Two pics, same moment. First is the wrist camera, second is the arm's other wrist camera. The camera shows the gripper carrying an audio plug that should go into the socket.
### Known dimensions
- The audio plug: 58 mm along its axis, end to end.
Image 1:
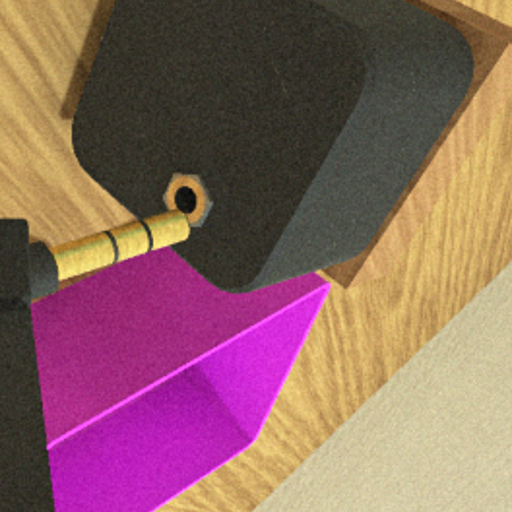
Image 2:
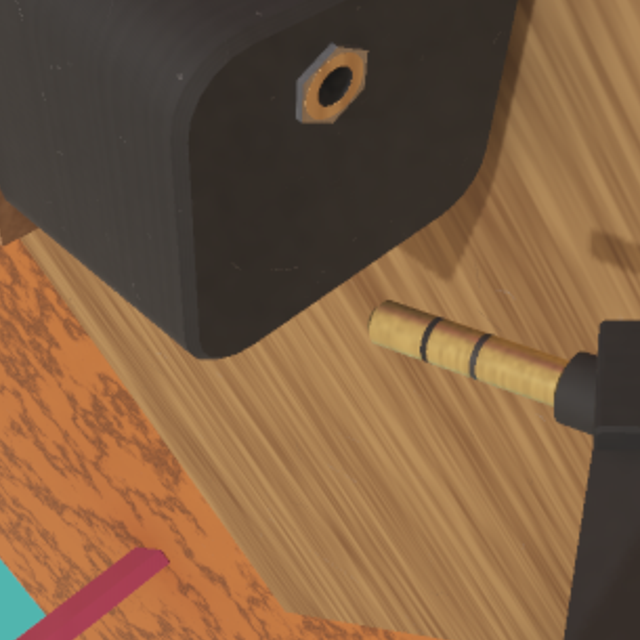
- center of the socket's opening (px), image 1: (185, 200)
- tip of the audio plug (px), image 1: (183, 223)
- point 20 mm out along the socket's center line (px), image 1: (127, 211)
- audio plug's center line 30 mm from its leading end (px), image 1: (46, 266)
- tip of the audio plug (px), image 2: (377, 320)
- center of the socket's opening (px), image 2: (335, 86)
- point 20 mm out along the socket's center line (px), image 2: (438, 163)
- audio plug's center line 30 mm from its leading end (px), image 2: (571, 387)
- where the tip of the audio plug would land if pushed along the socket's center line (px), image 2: (231, 204)
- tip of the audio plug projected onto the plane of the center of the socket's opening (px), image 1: (267, 205)
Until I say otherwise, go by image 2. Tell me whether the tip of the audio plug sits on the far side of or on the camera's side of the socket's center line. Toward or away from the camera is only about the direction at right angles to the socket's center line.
camera's side
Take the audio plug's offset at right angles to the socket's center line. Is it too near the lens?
Yes
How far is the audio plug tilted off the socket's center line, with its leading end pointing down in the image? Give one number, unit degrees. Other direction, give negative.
+18
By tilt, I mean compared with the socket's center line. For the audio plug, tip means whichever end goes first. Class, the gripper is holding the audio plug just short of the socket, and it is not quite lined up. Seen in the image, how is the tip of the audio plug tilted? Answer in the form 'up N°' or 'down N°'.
down 18°
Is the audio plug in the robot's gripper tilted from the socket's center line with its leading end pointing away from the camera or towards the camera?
away
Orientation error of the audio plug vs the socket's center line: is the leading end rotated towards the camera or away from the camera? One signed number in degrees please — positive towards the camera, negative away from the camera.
-8
